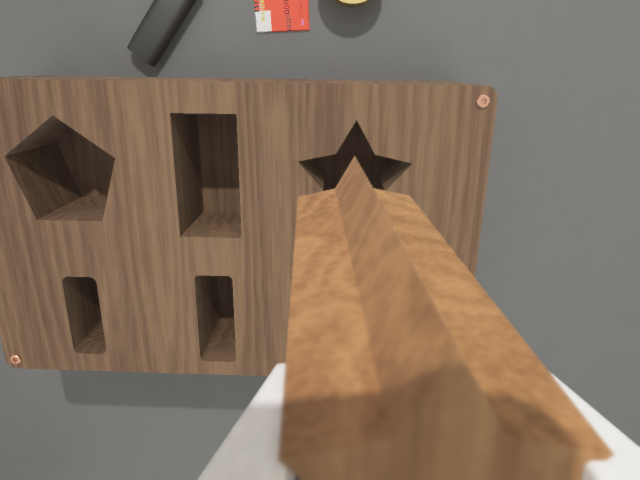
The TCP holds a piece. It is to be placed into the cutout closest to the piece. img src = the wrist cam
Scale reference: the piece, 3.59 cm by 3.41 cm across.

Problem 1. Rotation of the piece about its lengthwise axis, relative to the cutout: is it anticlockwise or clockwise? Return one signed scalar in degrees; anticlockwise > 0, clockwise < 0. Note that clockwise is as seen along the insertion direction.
+0.9
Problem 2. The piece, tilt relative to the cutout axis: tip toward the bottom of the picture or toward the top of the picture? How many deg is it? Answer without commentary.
0.0°
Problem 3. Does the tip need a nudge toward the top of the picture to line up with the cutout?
yes
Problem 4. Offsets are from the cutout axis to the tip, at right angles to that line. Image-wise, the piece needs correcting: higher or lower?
Higher
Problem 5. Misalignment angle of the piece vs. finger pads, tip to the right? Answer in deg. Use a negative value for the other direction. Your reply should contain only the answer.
-4.3
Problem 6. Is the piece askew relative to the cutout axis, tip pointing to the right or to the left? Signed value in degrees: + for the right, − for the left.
-3.0
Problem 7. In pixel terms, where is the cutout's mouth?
(354, 180)
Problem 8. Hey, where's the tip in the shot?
(353, 213)
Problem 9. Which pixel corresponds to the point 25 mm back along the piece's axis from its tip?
(361, 238)
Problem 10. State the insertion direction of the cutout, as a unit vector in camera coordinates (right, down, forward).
[0.03, -0.33, 0.94]
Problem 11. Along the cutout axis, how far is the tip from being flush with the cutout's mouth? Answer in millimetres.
Hard to tell when looking along the axis: about 30 to 51 mm. A side view would help.
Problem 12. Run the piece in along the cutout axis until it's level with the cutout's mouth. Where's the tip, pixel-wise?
(350, 186)
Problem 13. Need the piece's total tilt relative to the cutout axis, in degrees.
3.0
